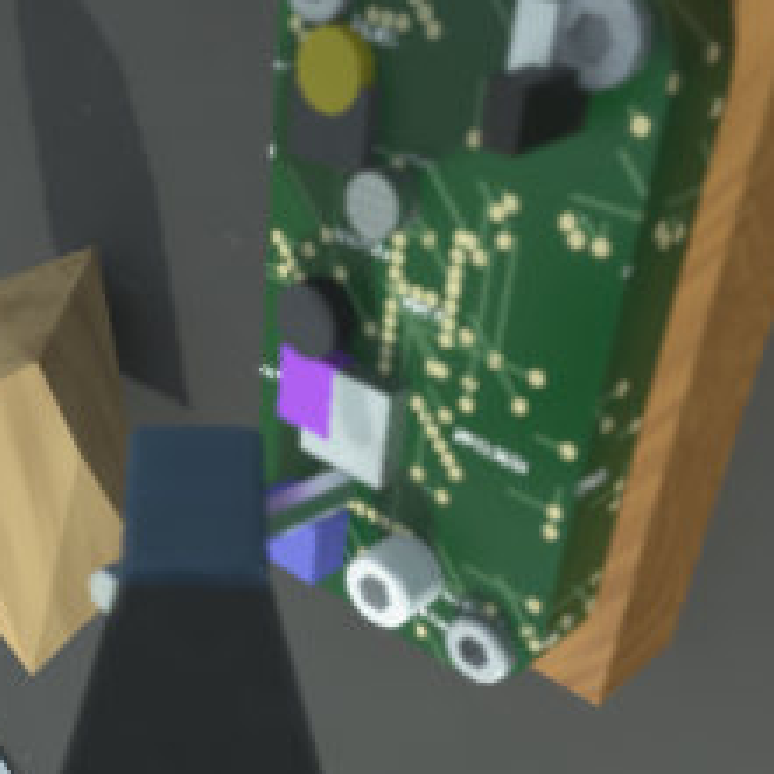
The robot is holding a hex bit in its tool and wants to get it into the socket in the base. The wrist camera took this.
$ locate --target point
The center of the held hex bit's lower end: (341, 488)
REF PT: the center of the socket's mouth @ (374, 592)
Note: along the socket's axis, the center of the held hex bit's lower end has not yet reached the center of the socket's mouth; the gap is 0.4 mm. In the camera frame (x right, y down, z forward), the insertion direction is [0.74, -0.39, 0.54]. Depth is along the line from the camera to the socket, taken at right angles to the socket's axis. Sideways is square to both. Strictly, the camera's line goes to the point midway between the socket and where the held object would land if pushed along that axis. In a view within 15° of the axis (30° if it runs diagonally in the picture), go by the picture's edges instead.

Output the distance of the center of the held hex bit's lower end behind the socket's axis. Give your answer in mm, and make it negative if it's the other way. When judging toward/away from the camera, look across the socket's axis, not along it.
-4.5
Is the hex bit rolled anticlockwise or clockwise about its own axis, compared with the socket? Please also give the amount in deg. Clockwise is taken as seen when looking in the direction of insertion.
Hard to tell from this view: probably between 12° clockwise and 20° anticlockwise. A closer look or another angle would help.
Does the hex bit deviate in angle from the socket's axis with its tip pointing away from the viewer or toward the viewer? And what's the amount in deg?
away, 8°
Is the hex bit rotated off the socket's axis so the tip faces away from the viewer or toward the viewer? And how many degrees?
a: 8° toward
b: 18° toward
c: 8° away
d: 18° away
c
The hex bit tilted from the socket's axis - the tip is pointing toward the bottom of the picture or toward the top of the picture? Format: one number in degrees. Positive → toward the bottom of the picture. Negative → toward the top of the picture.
3
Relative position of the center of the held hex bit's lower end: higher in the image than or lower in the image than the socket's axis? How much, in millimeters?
higher, 10.1 mm
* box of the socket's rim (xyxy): [357, 572, 391, 612]
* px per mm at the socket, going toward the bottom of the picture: 10.4
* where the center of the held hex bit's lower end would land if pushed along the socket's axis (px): (344, 486)
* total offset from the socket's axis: 11.1 mm
